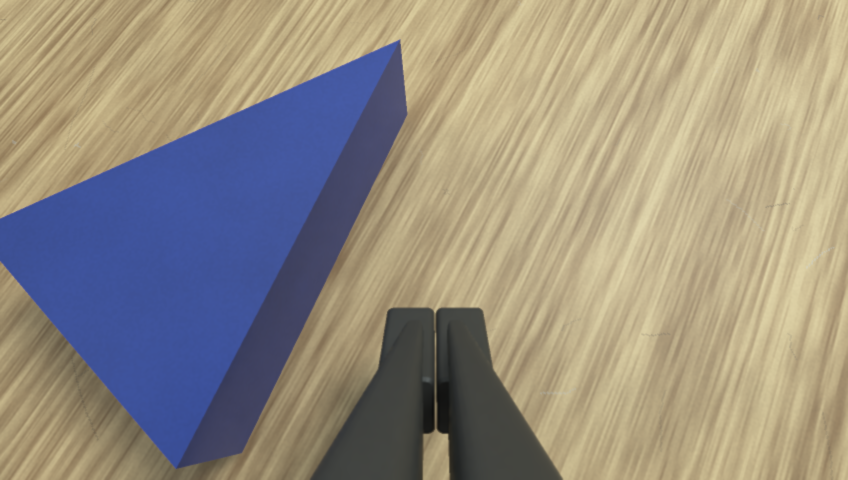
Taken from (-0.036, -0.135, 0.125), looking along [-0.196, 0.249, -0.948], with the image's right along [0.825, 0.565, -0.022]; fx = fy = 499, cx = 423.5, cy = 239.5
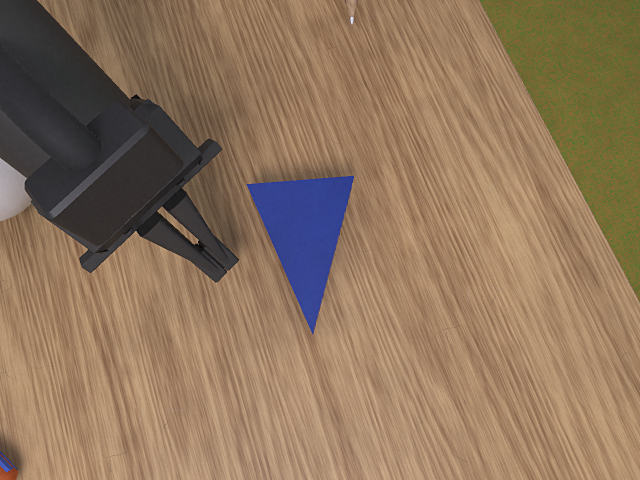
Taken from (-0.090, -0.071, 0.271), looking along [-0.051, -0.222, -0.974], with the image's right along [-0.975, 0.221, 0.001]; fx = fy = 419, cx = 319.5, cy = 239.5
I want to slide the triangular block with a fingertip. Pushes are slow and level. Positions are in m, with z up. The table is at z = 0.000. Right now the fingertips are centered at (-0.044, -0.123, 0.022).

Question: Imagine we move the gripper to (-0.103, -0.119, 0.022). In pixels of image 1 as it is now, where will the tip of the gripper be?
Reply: (230, 170)

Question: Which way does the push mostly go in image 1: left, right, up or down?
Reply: left

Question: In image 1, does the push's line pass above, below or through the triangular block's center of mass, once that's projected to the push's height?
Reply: Above it

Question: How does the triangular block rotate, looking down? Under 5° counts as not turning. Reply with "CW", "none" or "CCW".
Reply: CCW

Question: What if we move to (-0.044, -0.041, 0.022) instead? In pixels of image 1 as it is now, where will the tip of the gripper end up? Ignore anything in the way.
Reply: (623, 51)

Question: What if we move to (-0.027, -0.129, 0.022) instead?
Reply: (493, 403)

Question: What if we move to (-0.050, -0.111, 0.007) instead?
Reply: (442, 284)

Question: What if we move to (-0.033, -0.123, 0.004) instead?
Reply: (475, 370)

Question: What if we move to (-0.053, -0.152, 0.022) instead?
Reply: (313, 430)
